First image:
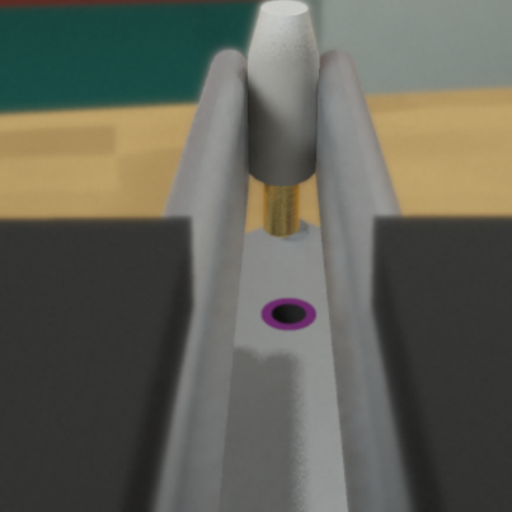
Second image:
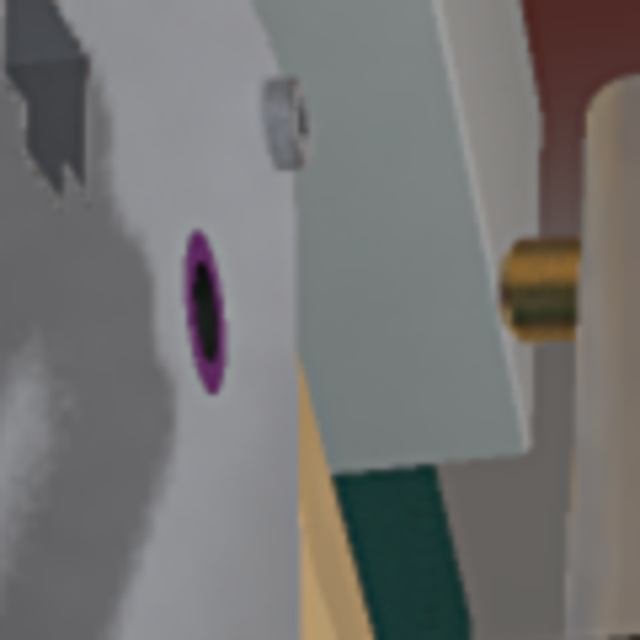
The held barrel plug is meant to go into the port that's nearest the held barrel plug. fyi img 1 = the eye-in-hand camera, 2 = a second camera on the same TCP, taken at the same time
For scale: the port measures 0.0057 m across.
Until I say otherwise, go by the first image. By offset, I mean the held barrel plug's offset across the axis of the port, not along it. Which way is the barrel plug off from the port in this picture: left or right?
left
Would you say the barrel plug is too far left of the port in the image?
Yes
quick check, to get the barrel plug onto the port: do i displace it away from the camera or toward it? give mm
away from the camera, 4.2 mm
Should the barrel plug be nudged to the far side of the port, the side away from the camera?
Yes
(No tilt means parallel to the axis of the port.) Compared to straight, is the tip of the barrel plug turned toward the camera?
No
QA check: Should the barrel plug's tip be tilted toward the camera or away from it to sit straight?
The tip should be tilted 8° toward the camera.
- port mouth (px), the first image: (288, 313)
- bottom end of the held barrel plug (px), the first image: (280, 230)
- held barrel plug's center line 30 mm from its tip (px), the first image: (283, 48)
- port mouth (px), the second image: (205, 312)
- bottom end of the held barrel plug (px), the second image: (506, 291)
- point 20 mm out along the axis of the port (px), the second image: (569, 273)
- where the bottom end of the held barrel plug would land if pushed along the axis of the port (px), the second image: (188, 325)
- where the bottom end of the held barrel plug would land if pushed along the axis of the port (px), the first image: (279, 329)
